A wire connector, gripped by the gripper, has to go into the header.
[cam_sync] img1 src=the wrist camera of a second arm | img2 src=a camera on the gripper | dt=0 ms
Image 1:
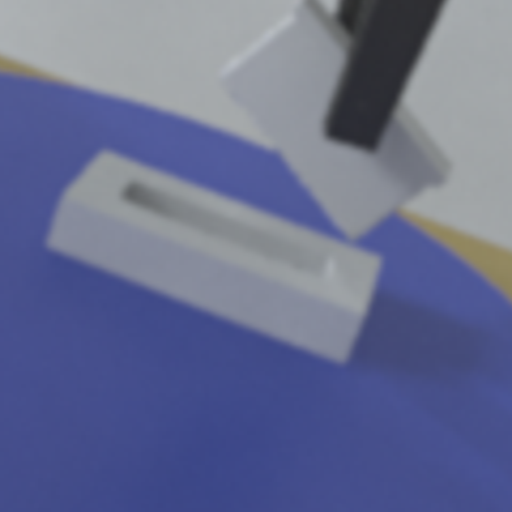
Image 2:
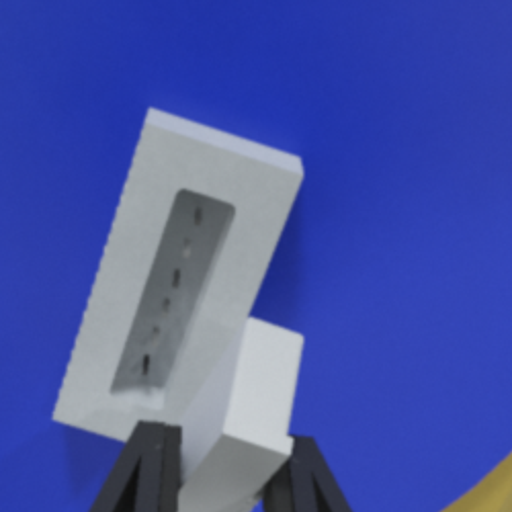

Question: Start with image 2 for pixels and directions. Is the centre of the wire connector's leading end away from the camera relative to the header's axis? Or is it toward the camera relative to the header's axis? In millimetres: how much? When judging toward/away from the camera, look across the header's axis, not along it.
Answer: Away, 6.3 mm
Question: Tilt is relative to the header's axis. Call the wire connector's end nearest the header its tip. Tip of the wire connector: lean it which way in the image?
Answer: Left
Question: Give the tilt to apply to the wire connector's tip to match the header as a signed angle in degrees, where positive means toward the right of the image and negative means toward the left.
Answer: -9°
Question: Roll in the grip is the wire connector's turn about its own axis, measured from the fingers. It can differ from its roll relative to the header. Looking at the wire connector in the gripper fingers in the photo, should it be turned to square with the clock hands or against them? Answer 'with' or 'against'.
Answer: against
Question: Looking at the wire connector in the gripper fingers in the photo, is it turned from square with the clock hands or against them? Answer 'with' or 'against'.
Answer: with
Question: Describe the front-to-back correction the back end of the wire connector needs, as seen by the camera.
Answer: Leaning toward the camera
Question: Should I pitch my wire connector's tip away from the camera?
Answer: Yes.
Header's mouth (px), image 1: (227, 229)
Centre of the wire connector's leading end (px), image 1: (289, 153)
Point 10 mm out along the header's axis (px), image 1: (252, 160)
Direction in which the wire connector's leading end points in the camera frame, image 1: [-0.70, 0.61, 0.38]
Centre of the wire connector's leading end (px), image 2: (232, 387)
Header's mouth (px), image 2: (169, 305)
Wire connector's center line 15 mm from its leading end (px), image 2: (209, 498)
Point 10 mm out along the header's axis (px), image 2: (166, 339)
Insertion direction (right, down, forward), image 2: [0.06, -0.49, 0.87]
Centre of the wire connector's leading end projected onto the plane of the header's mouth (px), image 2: (231, 354)
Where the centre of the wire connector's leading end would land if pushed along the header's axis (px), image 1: (267, 214)
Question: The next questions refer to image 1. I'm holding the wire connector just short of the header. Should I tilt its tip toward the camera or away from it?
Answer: Toward the camera.
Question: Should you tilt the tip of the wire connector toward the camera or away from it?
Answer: toward
